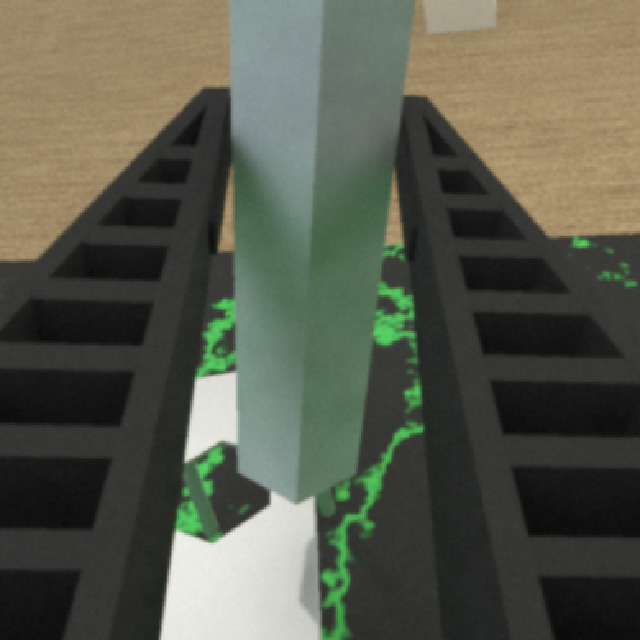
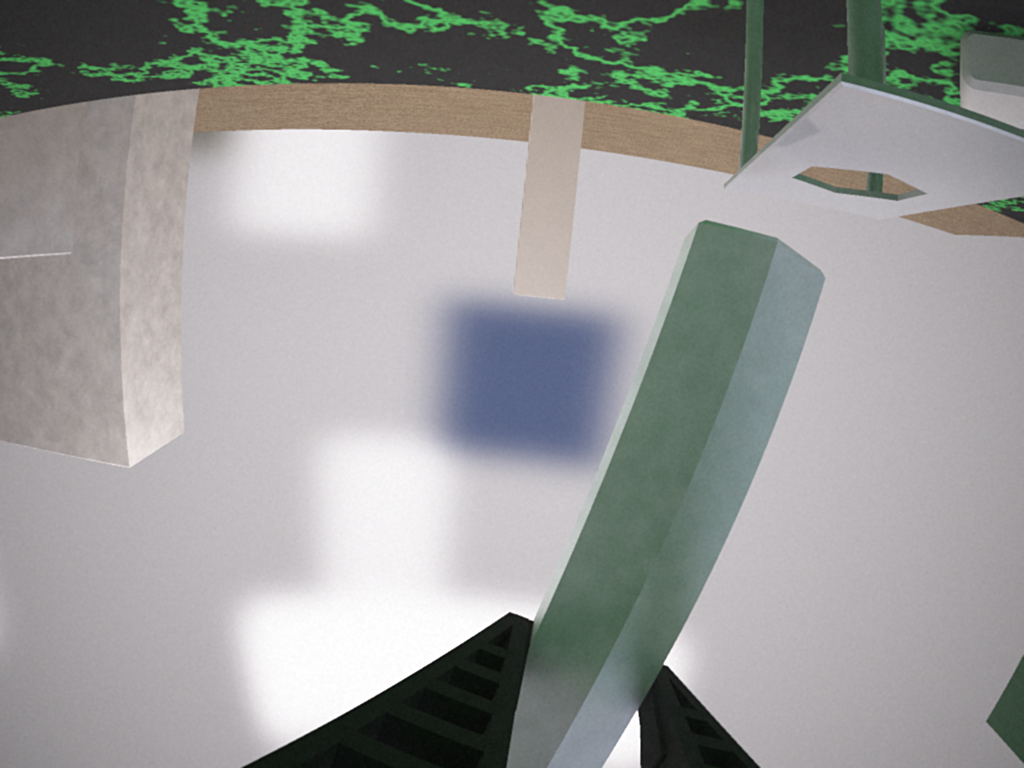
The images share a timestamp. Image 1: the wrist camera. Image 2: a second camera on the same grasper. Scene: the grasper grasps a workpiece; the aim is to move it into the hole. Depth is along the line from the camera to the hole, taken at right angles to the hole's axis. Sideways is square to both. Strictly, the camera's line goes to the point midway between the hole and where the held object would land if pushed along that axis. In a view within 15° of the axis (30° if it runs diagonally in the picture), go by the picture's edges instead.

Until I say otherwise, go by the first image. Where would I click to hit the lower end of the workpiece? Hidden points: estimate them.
(297, 445)
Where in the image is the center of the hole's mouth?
(217, 488)
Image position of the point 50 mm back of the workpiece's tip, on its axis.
(305, 297)
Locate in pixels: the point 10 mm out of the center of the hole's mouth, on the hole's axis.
(208, 461)
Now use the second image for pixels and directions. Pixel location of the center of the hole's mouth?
(858, 184)
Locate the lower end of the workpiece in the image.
(754, 250)
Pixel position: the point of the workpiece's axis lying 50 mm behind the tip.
(666, 486)
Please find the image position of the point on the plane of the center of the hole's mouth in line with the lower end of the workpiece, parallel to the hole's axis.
(763, 155)
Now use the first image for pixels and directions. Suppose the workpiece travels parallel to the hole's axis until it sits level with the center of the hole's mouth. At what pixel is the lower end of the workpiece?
(313, 502)
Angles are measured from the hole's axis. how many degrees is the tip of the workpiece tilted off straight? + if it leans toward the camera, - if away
-13°
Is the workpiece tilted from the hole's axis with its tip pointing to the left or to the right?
Left
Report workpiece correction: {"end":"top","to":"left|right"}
{"end":"top","to":"left"}
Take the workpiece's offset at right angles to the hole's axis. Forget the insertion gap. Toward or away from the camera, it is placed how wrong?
Too much toward the camera
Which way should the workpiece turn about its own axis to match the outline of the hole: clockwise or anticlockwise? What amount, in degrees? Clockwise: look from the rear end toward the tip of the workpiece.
Anticlockwise, 3°
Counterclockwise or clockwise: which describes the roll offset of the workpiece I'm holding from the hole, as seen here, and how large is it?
Clockwise, 3°.
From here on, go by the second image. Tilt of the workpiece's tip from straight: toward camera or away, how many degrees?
Away, 13°
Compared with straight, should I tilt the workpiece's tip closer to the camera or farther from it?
Closer to the camera.
